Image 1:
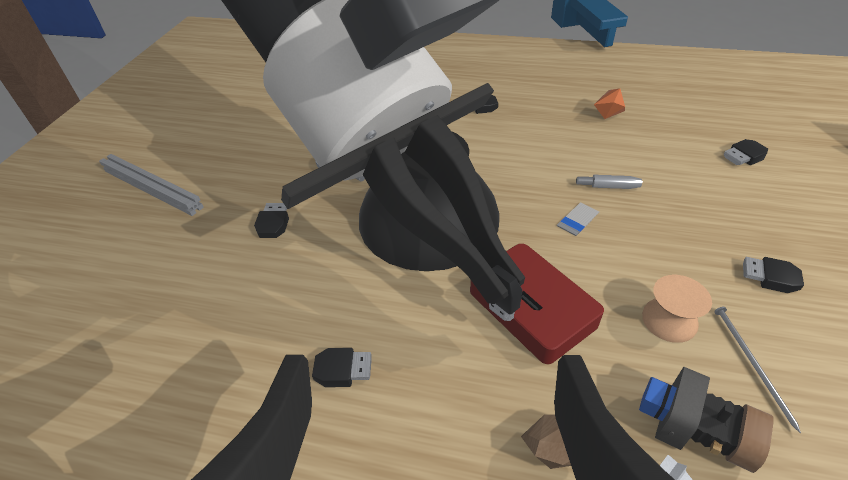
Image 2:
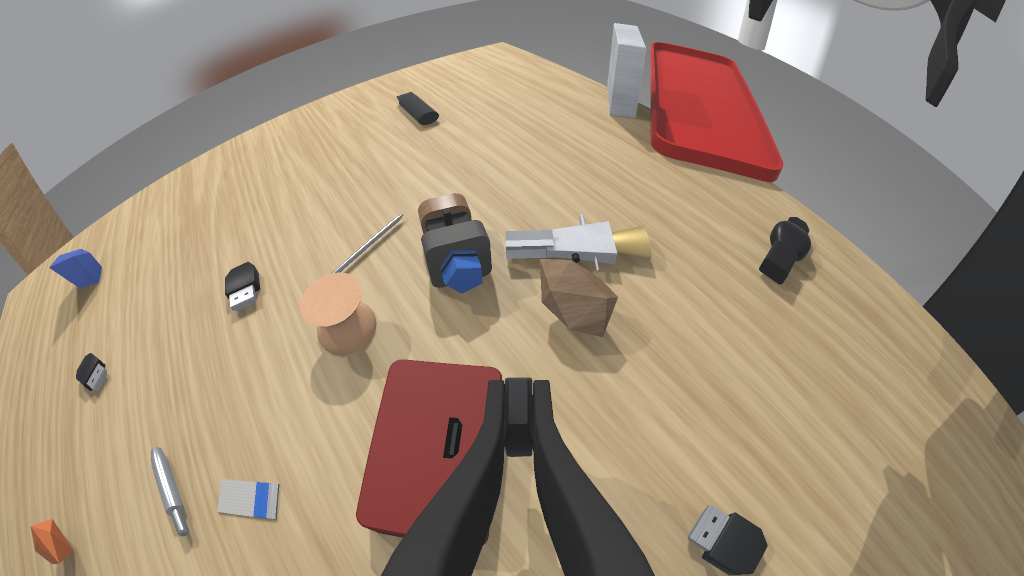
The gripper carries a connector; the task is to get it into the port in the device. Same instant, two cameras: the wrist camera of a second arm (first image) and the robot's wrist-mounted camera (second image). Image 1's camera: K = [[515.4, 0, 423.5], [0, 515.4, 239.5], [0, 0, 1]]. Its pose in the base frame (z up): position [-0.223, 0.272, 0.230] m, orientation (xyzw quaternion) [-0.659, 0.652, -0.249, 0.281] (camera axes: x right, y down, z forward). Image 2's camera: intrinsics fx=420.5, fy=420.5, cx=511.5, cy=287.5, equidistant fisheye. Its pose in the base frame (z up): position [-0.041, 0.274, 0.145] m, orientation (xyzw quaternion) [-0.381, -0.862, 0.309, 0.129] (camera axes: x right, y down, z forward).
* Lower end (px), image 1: (499, 312)
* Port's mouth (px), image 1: (529, 301)
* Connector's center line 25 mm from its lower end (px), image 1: (503, 278)
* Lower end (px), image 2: (519, 435)
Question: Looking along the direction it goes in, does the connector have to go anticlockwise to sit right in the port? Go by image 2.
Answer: No
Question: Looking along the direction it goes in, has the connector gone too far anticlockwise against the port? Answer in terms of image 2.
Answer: Yes
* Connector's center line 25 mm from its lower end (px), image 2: (518, 405)
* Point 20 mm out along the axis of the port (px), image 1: (534, 276)
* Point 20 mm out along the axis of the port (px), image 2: (443, 415)
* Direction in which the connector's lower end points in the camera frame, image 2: [0.03, 0.61, 0.80]
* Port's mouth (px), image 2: (453, 437)
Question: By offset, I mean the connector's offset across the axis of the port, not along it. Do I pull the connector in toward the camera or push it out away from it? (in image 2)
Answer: Push it out away from the camera, 6.6 mm.
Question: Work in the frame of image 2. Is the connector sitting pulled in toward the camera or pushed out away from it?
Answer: Pulled in toward the camera, 6.6 mm.
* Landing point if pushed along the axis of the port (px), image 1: (498, 322)
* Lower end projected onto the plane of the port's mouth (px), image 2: (519, 443)
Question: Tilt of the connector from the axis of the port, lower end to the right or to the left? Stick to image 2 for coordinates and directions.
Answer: Right
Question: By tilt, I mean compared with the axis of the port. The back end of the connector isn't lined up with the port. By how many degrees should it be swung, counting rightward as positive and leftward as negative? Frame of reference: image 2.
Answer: +1.5°
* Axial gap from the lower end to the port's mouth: 8.6 mm
